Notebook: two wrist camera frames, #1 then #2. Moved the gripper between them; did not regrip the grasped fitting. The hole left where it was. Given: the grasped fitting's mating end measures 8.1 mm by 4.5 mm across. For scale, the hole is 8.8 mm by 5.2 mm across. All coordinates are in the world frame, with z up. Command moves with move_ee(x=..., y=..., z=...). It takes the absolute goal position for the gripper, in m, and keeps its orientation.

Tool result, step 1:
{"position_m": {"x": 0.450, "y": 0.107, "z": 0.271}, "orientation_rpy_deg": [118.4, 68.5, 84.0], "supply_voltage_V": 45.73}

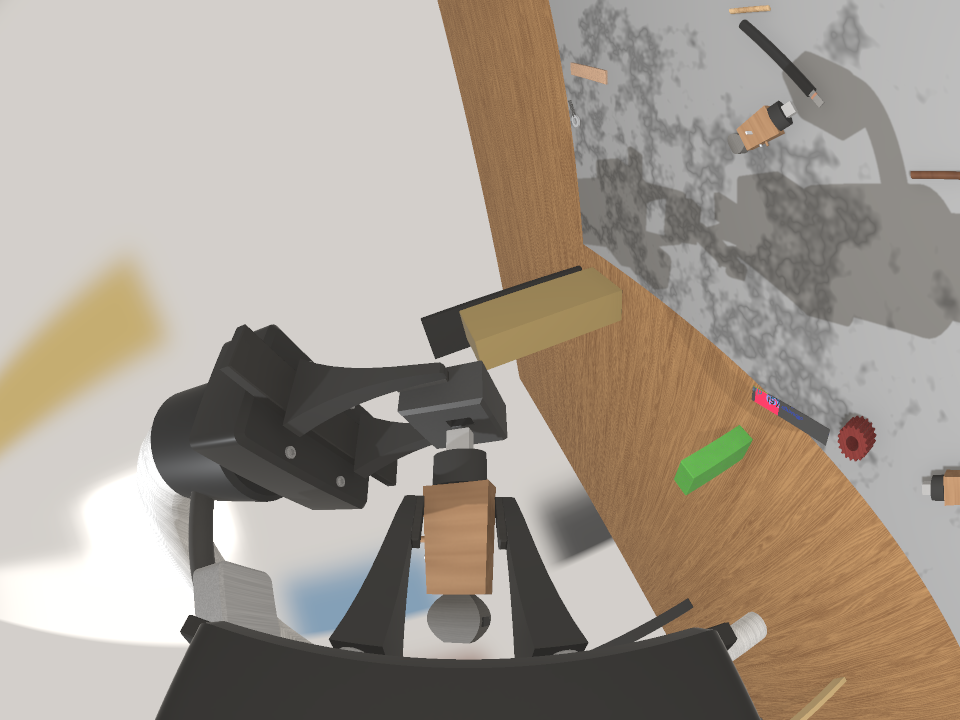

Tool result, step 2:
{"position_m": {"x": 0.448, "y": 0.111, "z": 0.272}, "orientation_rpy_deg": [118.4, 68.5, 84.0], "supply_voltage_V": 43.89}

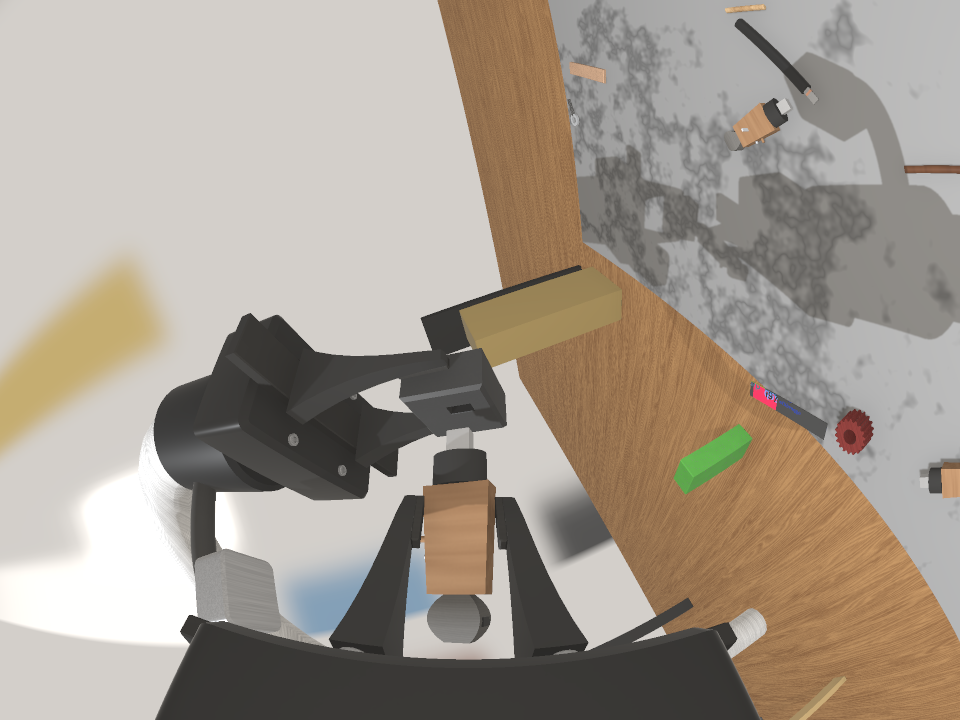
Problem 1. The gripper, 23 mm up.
move_ee(x=0.448, y=0.111, z=0.295)
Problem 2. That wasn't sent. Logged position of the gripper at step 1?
{"x": 0.450, "y": 0.107, "z": 0.271}
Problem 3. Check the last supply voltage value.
43.89 V
